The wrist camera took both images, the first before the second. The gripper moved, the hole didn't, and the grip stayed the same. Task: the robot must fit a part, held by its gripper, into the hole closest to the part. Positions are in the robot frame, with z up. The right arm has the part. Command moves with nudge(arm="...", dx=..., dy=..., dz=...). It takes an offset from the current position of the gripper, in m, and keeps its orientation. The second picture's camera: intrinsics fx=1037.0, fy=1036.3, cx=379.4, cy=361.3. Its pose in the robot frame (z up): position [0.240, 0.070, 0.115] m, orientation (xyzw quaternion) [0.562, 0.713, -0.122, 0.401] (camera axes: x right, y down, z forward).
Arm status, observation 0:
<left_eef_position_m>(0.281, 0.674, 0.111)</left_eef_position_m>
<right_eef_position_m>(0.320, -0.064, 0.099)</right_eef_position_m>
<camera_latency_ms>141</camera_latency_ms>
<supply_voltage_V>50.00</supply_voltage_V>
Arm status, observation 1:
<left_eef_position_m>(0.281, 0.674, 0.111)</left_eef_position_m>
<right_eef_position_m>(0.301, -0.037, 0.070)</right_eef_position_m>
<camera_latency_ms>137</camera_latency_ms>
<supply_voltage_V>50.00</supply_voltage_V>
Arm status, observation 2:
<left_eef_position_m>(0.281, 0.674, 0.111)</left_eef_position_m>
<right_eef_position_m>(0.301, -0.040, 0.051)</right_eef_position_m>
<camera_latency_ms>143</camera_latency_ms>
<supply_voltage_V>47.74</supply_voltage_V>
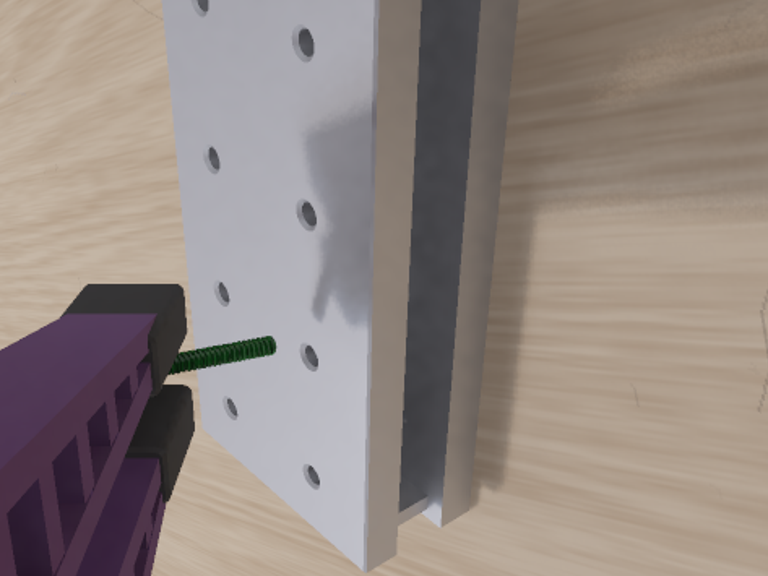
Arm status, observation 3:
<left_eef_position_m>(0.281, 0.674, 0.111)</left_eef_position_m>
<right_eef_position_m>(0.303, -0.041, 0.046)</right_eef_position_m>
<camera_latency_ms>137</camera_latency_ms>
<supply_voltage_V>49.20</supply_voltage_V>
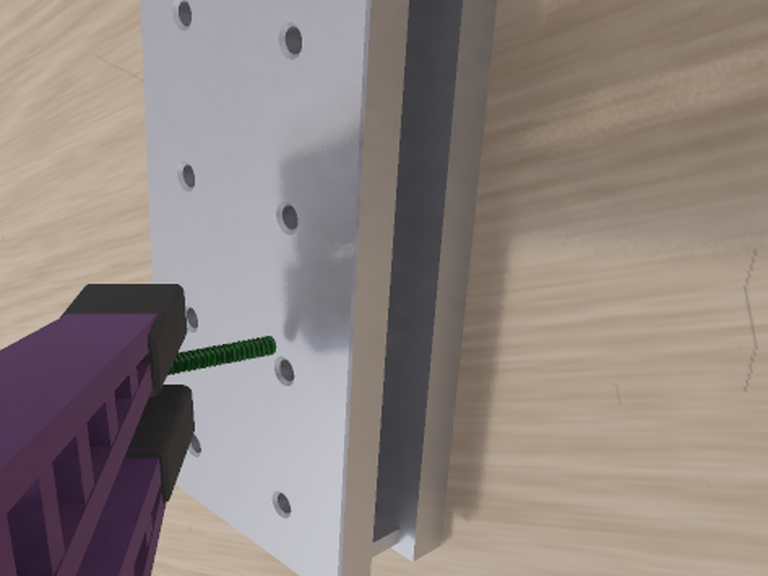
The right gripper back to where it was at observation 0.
nudge(arm="right", dx=0.017, dy=-0.023, dz=0.053)
